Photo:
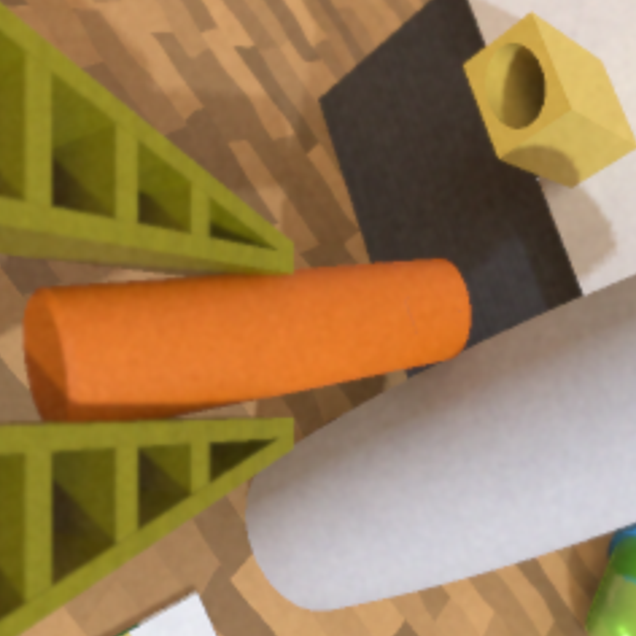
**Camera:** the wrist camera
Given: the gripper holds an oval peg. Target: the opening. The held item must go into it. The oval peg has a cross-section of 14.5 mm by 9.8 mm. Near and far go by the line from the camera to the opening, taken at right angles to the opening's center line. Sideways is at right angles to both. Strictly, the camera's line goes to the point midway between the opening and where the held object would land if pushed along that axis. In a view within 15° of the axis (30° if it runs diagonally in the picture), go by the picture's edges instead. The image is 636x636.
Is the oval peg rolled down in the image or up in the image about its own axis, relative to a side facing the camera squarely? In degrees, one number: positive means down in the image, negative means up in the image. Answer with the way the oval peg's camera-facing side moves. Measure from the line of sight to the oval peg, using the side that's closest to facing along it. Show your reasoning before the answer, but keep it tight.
Across its leading end, its midline runs from (440, 264) to (449, 353)
Square to the camera, that would run from (439, 264) to (450, 353)
So it's rolled about 2° down in the image
=> 2
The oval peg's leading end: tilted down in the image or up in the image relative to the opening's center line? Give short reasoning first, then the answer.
Leading end at (445, 309)
50 mm back along its center line: (143, 351)
If it were straight, that would be at (154, 269)
The difference has a component of 81.7 px down in the image
At about 9.66 px/mm, that's 81.7 / 9.66 = 8.5 mm
Its rear end leans asin(8.5 / 50) = 10° that way, so its leading end points up in the image
=> up
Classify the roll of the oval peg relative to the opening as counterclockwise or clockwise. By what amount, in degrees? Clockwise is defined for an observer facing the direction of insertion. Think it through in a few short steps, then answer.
Across its leading end, its midline runs from (440, 264) to (449, 353)
Matched to the opening, that would run from (428, 269) to (462, 350)
So it's rolled about 22° clockwise
=> 22° clockwise
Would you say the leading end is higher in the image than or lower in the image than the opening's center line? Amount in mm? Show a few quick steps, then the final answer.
Leading end at (445, 309), opening at (514, 86)
Gap along the axis ≈ 18.1 mm
Pushed straight in, it lands at (509, 318)
Its miss has a component of 221.5 px down in the image
Scale that way ≈ 6.52 px/mm
Offset = 221.5 / 6.52 = 34.0 mm
=> 34.0 mm lower
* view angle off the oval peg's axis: 38°
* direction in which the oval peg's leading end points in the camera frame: [0.70, -0.16, 0.69]
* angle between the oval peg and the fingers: 10°
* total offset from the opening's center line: 37.0 mm
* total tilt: 10°
